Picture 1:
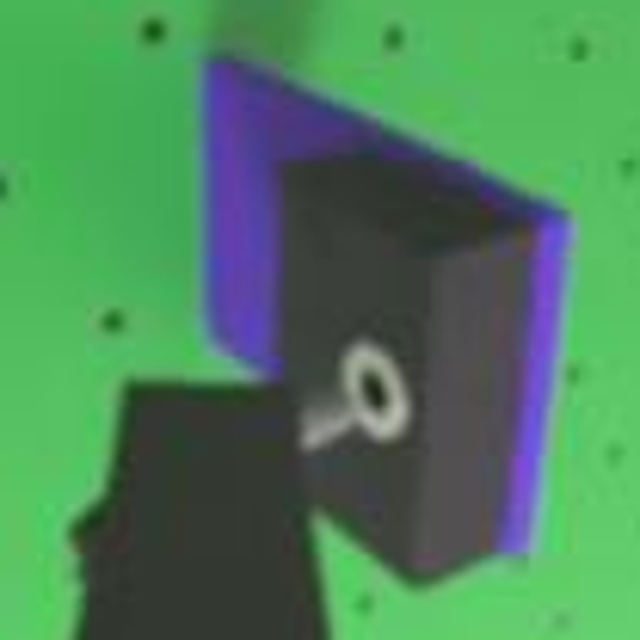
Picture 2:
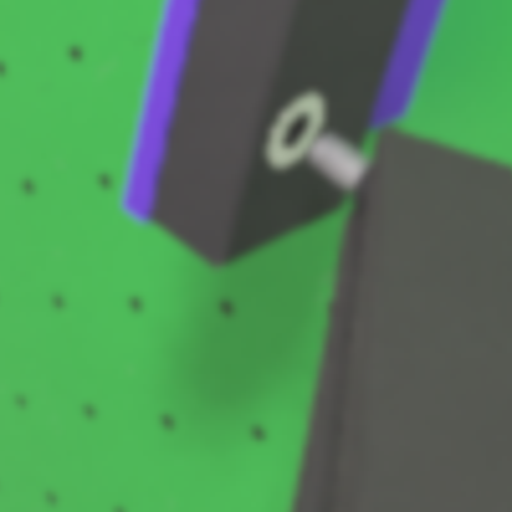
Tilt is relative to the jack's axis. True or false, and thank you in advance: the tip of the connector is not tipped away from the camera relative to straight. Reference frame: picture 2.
False
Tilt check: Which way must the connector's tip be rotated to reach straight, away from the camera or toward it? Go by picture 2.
The tip must be rotated 7.8° toward the camera.
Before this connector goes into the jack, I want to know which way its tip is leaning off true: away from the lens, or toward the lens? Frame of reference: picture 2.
Away from the lens
